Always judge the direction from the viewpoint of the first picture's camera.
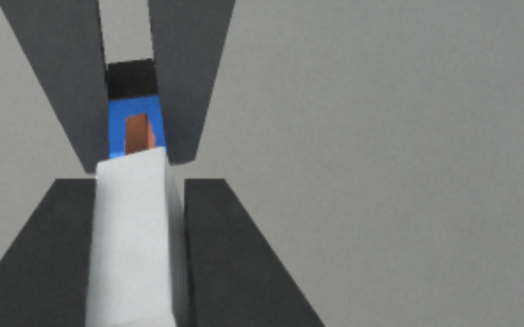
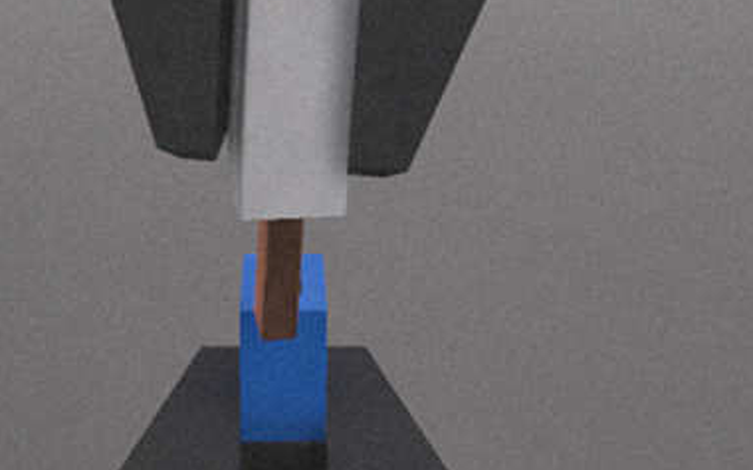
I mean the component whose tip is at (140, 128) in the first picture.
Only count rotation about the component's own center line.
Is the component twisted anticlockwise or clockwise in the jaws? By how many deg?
anticlockwise, 16°
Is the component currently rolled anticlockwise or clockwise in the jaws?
anticlockwise
